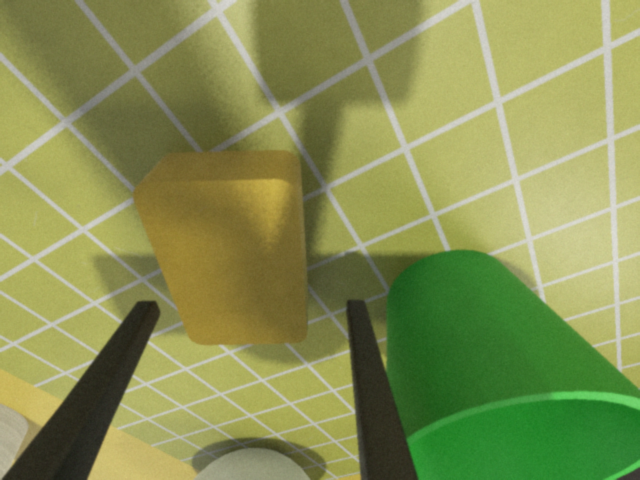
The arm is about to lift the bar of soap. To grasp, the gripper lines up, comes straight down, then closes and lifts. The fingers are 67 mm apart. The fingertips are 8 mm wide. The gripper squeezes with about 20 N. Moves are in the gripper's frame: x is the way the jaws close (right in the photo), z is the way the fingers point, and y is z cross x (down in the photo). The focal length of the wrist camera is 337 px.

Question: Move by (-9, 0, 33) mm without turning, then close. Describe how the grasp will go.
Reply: It's held firmly, and lifts cleanly.

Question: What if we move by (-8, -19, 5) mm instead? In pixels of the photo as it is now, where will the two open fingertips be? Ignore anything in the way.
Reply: (126, 256) and (325, 255)

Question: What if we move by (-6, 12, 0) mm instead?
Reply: (150, 328) and (328, 328)

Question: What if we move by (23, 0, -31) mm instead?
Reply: (199, 389) and (435, 387)

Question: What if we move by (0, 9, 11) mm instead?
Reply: (175, 301) and (343, 301)

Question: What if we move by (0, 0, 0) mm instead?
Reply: (159, 305) and (346, 305)

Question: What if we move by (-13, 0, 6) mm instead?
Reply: (128, 294) and (309, 293)
